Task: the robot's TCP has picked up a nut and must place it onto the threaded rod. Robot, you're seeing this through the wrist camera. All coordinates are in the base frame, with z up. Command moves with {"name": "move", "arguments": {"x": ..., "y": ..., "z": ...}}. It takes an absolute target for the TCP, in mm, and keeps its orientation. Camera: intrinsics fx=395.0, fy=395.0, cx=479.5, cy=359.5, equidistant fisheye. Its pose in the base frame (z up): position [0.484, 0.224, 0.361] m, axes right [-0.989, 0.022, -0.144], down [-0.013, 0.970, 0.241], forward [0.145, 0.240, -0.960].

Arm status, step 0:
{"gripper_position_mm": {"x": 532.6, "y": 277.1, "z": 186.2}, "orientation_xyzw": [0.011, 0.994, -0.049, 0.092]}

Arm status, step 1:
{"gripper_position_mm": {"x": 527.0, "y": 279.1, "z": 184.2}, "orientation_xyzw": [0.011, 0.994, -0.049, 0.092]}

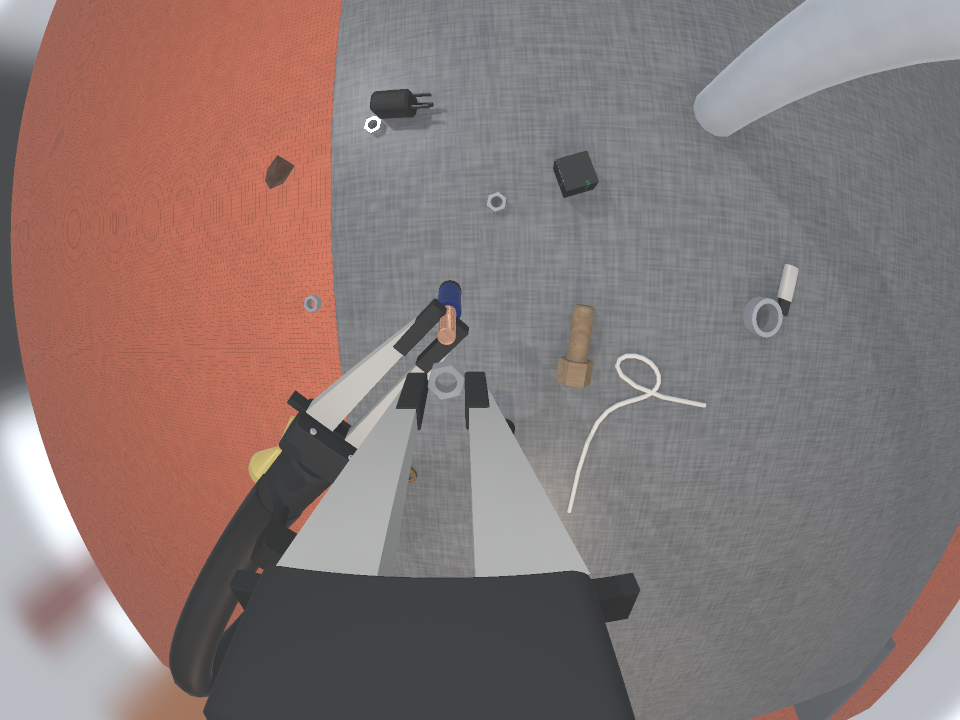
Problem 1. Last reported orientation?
[0.011, 0.994, -0.049, 0.092]

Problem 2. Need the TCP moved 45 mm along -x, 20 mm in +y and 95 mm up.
{"name": "move", "arguments": {"x": 482.0, "y": 299.1, "z": 279.2}}

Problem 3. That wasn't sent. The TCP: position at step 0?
{"x": 532.6, "y": 277.1, "z": 186.2}
